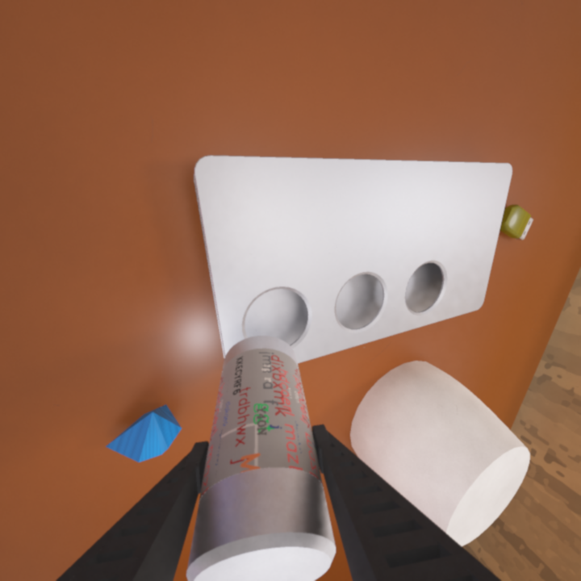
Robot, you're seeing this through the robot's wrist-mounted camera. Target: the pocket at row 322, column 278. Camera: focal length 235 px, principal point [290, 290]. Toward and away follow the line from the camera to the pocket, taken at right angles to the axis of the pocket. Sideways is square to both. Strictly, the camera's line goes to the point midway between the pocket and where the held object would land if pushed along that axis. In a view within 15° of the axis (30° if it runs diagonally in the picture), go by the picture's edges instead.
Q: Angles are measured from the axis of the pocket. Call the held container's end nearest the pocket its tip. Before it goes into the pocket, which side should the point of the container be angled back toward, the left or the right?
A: It should be angled back toward the left.

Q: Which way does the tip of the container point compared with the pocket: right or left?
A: Right

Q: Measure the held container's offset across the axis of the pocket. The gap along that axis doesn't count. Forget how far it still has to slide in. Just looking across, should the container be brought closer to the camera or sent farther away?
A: closer

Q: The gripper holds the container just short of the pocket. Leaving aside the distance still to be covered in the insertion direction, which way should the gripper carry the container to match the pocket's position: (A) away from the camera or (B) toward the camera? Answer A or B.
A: B

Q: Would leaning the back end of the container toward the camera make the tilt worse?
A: No

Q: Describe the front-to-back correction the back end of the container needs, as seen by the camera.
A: Leaning toward the camera

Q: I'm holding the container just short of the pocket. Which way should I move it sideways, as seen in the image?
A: Right.

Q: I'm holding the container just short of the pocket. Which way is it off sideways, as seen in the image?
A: Left.
